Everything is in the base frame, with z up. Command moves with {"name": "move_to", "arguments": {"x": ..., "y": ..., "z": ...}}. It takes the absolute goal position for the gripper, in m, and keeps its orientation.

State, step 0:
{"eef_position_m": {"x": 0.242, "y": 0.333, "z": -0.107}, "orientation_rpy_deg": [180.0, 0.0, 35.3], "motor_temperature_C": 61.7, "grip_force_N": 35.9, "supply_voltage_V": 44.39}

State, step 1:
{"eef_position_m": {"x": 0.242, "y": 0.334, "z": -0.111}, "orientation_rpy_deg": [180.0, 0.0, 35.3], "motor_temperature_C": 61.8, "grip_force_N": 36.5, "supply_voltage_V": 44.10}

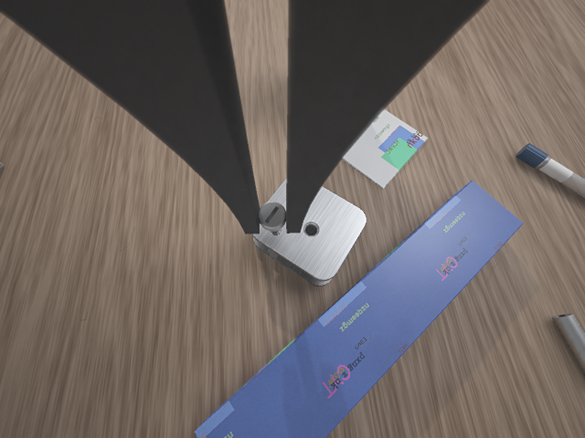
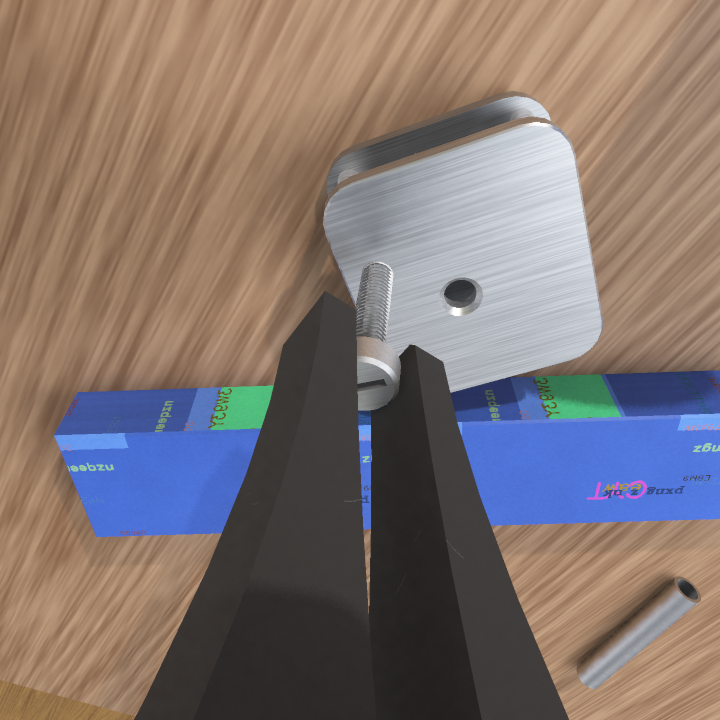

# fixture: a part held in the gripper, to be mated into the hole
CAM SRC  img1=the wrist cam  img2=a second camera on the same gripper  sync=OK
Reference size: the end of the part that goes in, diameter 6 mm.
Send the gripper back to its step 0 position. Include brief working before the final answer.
Now at {"x": 0.242, "y": 0.334, "z": -0.111}
Move by {"x": 0.000, "y": -0.001, "z": 0.004}
x: 0.242 + 0.000 = 0.242
y: 0.334 - 0.001 = 0.333
z: -0.111 + 0.004 = -0.107
Final answer: {"name": "move_to", "arguments": {"x": 0.242, "y": 0.333, "z": -0.107}}
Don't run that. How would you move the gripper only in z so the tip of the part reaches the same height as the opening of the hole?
{"name": "move_to", "arguments": {"x": 0.242, "y": 0.334, "z": -0.118}}
